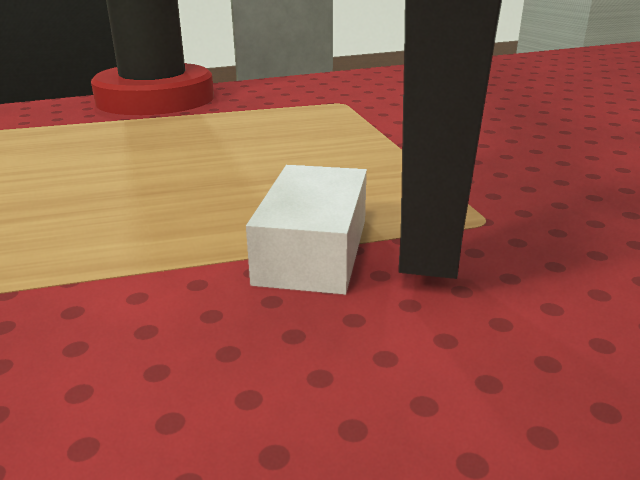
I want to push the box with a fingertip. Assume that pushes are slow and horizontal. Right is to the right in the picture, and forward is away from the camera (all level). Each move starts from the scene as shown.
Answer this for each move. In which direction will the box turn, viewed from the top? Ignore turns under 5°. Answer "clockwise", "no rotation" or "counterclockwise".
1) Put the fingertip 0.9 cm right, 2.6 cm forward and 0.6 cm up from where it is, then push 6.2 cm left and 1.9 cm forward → counterclockwise
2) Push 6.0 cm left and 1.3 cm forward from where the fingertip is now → clockwise
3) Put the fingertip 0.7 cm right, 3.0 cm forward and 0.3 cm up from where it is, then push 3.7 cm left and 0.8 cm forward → counterclockwise
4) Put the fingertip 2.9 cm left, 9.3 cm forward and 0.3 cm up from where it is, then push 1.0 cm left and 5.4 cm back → no rotation
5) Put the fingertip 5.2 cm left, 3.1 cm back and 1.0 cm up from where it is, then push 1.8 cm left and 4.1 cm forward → clockwise
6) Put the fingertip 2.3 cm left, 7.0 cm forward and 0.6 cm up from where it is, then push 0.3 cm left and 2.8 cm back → clockwise
